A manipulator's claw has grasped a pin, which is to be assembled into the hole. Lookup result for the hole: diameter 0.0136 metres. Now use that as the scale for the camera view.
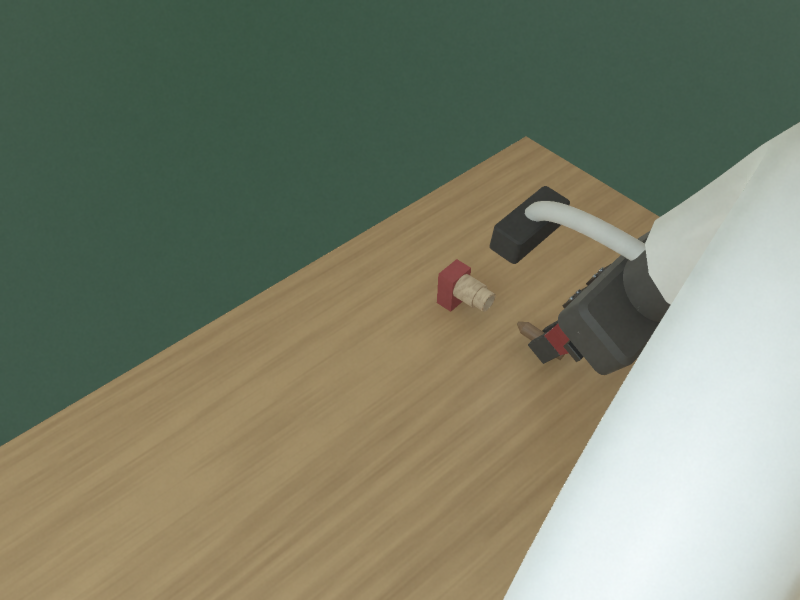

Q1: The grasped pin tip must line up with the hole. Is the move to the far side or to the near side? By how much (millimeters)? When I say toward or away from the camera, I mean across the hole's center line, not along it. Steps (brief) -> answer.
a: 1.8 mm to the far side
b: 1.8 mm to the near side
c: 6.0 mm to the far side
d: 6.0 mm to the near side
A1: Tip at [517, 322], hole at [489, 302]
Gap along the axis ≈ 27.5 mm
Pushed straight in, it lands at [490, 305]
Its miss has a component of 2.7 px to the far side
Scale that way ≈ 0.45 px/mm
Offset = 2.7 / 0.45 = 6.0 mm
Answer: d
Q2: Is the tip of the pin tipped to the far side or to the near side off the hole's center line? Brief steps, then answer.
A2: If it were straight, the pin would be seen about 71° from end-on
It's seen about 80° from end-on
Its rear end leans 80 - 71 = 9° to the far side, so its tip points to the near side
Answer: near side
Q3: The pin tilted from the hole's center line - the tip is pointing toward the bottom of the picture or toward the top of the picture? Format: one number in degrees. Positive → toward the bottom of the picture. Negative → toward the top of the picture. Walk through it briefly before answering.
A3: Tip at [517, 322]
30 mm back along its center line: [548, 344]
If it were straight, that would be at [548, 342]
The difference has a component of 1.5 px toward the bottom of the picture
At about 1.27 px/mm, that's 1.5 / 1.27 = 1.2 mm
Its rear end leans asin(1.2 / 30) = 2° that way, so its tip points toward the top of the picture
Answer: -2
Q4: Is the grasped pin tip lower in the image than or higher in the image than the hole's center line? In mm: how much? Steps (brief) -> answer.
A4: Tip at [517, 322], hole at [489, 302]
Gap along the axis ≈ 27.5 mm
Pushed straight in, it lands at [490, 305]
Its miss has a component of 2.0 px toward the bottom of the picture
Scale that way ≈ 1.23 px/mm
Offset = 2.0 / 1.23 = 1.6 mm
Answer: lower, 1.6 mm
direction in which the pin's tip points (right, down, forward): [-0.78, -0.55, 0.30]
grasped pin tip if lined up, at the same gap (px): [516, 319]
